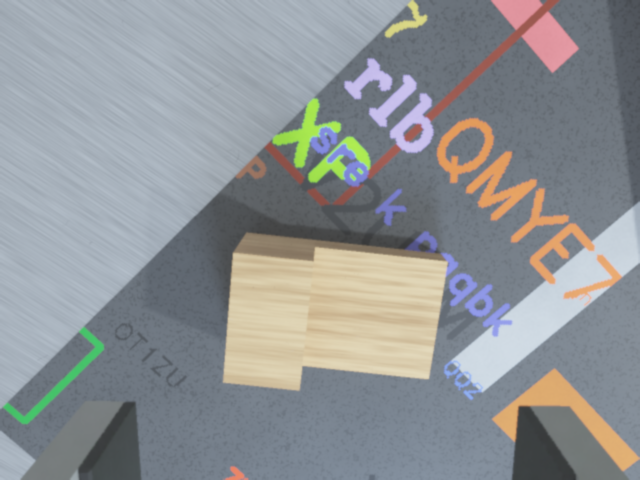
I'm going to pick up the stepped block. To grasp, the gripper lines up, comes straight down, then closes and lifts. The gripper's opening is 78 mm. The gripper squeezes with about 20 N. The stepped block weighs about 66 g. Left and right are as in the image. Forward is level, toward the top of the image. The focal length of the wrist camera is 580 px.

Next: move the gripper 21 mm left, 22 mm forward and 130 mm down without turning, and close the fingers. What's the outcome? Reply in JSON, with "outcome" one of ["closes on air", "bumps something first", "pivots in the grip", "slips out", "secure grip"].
{"outcome": "slips out"}

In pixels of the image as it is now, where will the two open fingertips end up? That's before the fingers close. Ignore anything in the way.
[184, 223] and [371, 224]

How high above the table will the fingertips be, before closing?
18 mm

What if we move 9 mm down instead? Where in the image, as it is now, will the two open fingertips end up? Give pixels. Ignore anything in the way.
[152, 421] and [500, 424]
